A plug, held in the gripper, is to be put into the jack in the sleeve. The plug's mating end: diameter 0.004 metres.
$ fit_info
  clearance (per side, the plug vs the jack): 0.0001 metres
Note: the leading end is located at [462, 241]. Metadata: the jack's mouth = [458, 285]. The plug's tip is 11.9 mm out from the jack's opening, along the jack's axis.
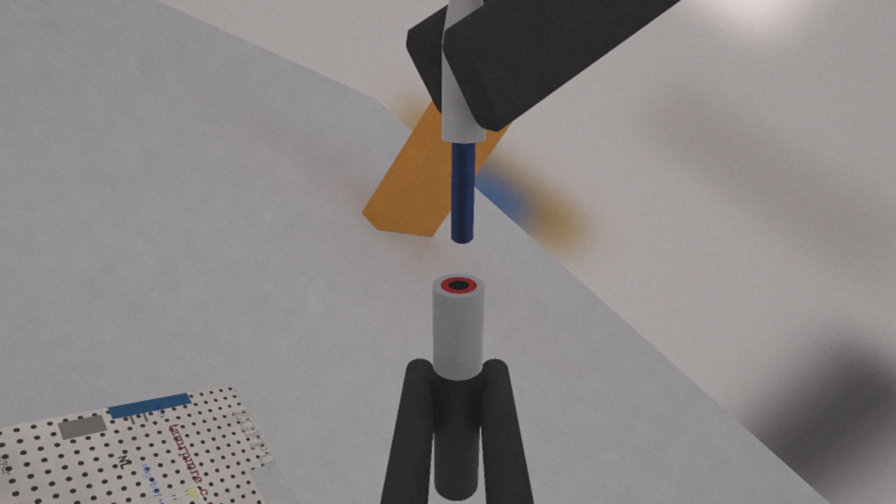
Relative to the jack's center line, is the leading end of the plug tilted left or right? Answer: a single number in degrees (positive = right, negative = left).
0.0
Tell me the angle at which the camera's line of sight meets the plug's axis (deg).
67.9 degrees
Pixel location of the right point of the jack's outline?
[469, 285]
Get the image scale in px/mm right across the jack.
5.1
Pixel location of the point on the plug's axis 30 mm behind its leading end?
[464, 60]
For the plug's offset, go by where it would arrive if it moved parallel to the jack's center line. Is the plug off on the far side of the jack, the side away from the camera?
No
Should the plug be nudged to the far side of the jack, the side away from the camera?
Yes
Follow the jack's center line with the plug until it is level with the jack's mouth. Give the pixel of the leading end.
[461, 300]
